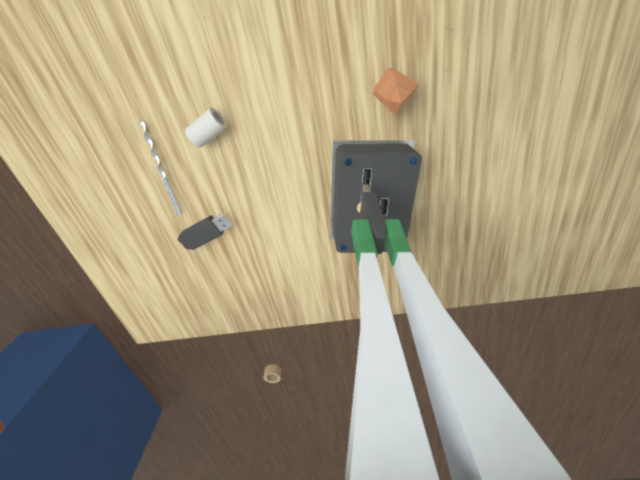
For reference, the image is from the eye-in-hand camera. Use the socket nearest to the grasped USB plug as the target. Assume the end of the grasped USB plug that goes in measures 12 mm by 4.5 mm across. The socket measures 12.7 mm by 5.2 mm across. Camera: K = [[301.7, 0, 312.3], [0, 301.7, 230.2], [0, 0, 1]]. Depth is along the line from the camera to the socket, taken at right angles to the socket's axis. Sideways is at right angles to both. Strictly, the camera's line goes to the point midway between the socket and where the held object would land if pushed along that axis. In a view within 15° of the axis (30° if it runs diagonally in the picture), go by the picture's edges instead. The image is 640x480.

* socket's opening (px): (366, 178)
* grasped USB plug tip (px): (364, 192)
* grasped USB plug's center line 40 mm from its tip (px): (375, 234)
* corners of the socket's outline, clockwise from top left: (363, 169), (371, 169), (369, 187), (362, 187)
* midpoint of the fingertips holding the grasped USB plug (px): (375, 225)
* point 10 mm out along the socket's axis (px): (370, 183)
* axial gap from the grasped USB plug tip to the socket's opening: 12 mm
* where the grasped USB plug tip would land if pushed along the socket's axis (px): (360, 184)
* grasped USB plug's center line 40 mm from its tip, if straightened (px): (378, 222)

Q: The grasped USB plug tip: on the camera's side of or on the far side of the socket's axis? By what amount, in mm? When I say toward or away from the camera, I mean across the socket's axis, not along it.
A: far side, 2 mm

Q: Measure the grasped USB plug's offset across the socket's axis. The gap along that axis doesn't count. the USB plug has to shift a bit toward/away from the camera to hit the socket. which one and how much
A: toward, 2 mm

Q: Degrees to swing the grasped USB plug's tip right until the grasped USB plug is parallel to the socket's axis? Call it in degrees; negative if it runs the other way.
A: -6.4

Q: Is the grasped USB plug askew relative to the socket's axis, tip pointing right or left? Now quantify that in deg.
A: right, 6.4 deg

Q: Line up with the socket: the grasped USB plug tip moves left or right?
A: right

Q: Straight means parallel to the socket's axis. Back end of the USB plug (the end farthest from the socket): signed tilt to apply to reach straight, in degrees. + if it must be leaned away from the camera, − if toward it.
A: -9.6°

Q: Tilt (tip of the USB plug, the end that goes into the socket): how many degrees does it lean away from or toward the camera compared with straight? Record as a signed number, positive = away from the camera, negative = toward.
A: -9.6°
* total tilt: 11.5 deg
